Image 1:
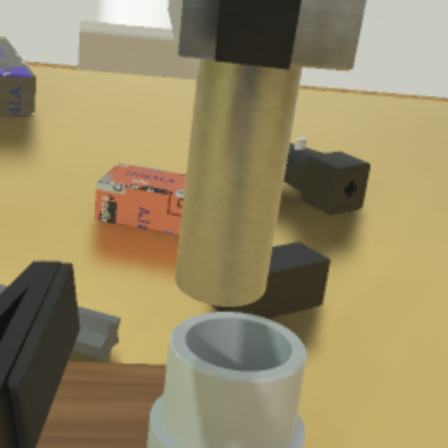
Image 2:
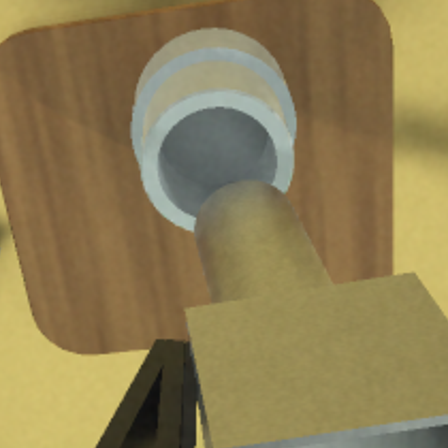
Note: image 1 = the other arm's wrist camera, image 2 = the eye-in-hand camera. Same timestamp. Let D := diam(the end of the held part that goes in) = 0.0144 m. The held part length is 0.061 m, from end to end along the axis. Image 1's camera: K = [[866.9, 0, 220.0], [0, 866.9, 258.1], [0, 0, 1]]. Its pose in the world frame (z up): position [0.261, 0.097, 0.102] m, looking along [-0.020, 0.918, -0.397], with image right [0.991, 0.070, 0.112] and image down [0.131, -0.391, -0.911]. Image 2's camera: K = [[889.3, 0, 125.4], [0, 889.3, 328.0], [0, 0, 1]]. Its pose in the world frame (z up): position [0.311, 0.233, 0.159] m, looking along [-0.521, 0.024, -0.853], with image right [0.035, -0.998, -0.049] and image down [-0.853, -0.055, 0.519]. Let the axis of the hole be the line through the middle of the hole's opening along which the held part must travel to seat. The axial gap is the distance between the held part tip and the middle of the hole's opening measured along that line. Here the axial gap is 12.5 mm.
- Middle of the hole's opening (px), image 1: (238, 343)
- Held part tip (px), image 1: (220, 281)
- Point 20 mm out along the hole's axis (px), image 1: (254, 232)
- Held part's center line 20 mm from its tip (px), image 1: (236, 164)
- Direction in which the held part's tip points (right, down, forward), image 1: [-0.12, 0.87, 0.48]
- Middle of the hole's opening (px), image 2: (216, 165)
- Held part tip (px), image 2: (245, 228)
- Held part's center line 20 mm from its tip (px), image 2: (271, 296)
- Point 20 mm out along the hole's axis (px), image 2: (222, 221)
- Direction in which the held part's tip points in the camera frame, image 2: [-0.04, -0.51, 0.86]
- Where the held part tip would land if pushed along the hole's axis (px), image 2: (239, 193)
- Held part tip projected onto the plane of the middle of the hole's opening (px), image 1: (211, 351)
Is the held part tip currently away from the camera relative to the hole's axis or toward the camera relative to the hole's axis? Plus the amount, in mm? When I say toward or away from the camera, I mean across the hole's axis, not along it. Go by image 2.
Away, 5.0 mm
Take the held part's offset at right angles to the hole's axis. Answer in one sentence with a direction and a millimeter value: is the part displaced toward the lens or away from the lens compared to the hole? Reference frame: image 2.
It is displaced 5.0 mm away from the lens.
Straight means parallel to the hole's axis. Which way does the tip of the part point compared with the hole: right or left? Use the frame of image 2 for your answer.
Left
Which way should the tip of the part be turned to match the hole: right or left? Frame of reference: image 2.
Right
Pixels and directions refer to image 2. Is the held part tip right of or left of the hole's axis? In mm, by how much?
Right, 2.9 mm
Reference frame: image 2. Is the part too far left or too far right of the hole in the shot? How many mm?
Right, 2.9 mm
